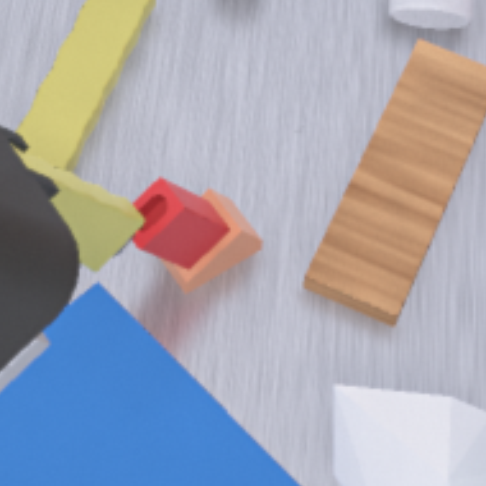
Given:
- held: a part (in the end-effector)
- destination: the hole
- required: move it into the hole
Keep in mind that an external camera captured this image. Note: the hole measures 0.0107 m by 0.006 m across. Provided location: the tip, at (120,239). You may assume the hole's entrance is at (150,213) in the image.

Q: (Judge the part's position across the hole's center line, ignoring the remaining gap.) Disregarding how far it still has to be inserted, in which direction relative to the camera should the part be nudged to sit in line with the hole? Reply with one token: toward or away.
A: toward
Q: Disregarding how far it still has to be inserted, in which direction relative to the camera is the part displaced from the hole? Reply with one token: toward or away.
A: away
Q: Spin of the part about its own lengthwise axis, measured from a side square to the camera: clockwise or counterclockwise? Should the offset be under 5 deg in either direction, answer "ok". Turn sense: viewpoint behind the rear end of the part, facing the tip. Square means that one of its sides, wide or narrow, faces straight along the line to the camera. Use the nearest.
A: clockwise
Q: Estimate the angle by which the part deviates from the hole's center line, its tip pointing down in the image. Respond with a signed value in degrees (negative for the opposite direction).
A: 0
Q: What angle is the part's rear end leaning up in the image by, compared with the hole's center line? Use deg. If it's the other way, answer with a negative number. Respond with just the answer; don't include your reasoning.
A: 0
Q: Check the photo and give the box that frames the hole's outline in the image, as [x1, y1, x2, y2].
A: [132, 194, 167, 231]
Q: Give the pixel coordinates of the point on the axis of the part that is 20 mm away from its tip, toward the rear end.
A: (84,223)
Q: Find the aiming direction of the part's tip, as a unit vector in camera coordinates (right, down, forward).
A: [0.38, 0.39, 0.84]
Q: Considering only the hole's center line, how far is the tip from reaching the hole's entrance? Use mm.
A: 0 mm
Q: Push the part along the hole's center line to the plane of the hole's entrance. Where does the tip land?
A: (120,239)
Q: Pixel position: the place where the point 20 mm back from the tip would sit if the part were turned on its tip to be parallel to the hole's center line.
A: (84,223)
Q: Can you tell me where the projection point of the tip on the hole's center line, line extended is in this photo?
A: (150,212)
